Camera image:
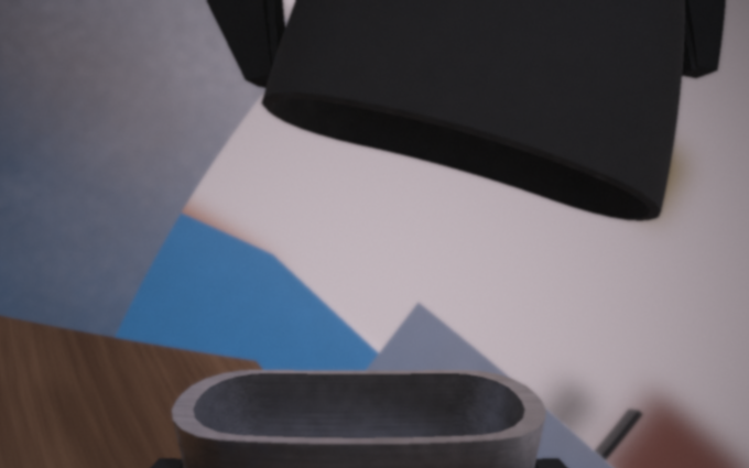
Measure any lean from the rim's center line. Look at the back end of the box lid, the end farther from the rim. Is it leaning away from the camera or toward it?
Away
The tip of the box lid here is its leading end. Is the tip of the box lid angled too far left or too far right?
Too far left
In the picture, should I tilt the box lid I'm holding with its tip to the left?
No
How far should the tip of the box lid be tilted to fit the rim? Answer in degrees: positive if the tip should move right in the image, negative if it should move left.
+14°
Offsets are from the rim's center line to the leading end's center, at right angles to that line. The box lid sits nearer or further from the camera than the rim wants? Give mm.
Further, 5.7 mm.
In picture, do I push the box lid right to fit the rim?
No
